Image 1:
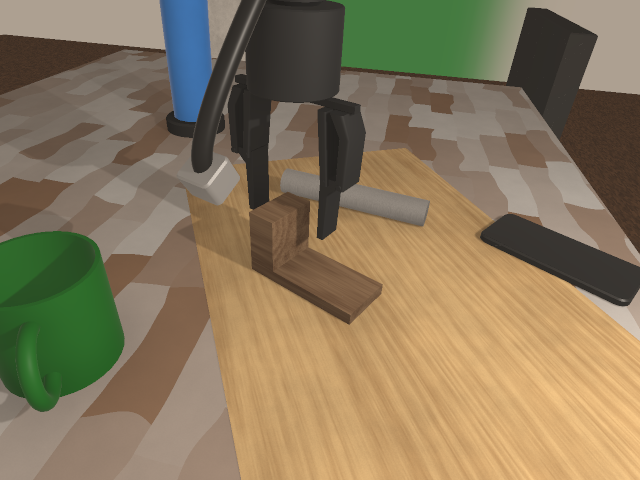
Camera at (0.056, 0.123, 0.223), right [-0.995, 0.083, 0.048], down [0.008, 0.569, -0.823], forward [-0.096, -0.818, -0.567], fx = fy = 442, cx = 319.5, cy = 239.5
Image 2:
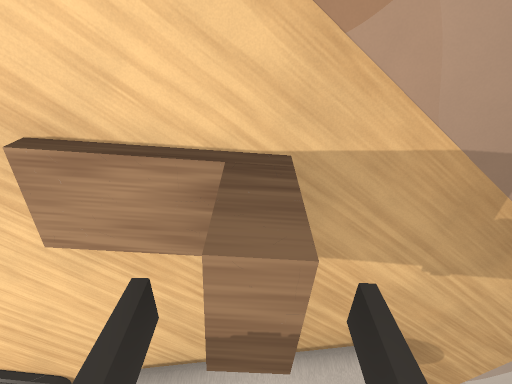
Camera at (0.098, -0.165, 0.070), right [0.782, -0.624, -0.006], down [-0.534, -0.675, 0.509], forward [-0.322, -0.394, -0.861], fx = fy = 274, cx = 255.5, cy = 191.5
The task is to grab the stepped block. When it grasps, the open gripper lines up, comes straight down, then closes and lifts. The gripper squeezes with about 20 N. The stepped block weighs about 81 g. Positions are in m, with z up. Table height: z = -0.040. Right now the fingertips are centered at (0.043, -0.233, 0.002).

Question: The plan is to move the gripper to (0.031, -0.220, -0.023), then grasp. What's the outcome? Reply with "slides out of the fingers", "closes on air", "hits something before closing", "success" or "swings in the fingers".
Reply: success
